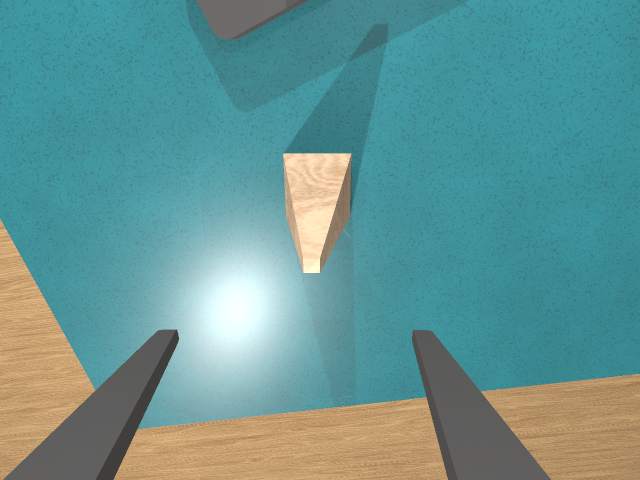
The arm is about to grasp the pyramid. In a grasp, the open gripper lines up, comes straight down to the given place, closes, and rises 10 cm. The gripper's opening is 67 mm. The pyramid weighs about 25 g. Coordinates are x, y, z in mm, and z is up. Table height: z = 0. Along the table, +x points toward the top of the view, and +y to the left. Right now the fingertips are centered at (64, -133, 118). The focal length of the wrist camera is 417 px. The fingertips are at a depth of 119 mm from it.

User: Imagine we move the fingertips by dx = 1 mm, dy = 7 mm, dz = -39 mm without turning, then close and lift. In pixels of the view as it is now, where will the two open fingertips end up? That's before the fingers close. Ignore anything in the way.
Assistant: (192, 263) and (373, 263)

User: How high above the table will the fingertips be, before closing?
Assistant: 78 mm

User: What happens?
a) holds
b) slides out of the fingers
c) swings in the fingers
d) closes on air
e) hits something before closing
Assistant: a

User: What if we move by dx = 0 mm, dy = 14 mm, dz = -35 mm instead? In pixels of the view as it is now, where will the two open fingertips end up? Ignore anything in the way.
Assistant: (172, 271) and (357, 271)

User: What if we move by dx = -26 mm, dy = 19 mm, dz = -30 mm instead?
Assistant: (163, 338) and (339, 338)
